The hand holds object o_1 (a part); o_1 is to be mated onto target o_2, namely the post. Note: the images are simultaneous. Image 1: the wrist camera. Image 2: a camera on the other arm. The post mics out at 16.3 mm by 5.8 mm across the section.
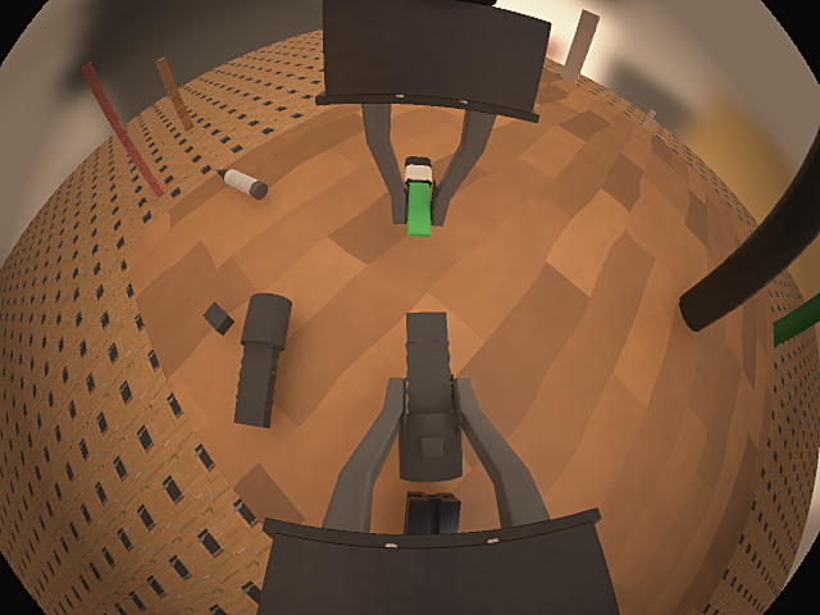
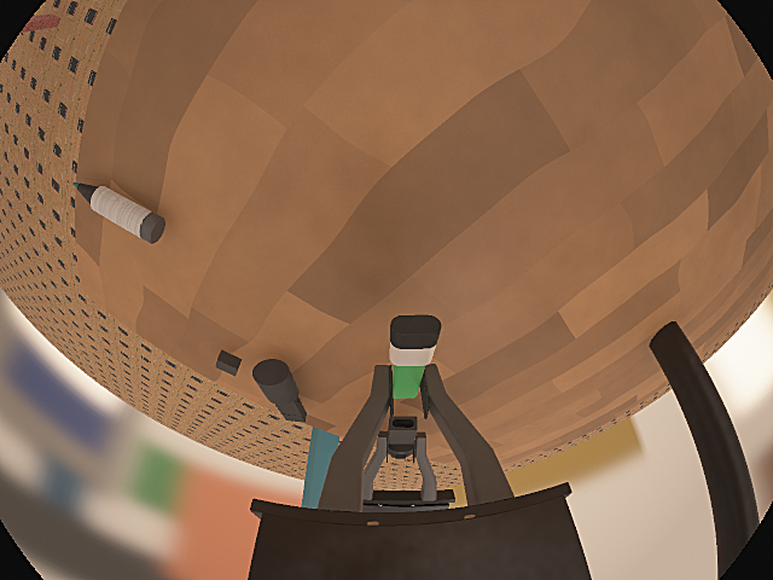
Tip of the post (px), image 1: (419, 235)
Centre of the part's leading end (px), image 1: (425, 315)
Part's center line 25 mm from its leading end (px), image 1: (427, 357)
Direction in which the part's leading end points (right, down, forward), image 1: [-0.02, -0.94, 0.33]
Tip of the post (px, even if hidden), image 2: (404, 394)
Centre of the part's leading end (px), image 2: (403, 423)
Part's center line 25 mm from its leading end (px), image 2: (402, 431)
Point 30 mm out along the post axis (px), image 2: (401, 410)
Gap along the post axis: 56.7 mm
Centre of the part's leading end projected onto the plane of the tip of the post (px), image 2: (409, 397)
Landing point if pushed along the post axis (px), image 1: (424, 233)
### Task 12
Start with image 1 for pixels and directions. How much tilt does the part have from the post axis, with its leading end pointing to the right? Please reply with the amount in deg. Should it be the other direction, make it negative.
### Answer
-2
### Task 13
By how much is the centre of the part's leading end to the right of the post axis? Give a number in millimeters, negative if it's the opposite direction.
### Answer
+3.6
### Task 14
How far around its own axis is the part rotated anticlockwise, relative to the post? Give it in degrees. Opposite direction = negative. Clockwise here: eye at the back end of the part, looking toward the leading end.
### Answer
+3
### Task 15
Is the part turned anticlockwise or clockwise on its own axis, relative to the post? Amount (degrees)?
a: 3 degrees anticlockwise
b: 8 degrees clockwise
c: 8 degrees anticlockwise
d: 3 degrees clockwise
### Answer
a
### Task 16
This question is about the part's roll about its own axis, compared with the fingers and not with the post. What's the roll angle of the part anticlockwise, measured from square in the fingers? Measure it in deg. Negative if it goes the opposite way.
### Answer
+1
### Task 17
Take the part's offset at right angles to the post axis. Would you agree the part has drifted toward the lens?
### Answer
Yes
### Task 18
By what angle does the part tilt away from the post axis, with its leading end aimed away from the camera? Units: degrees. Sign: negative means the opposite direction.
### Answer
0
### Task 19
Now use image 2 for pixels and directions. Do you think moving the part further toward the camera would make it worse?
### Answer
Yes
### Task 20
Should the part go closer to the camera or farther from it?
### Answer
Farther
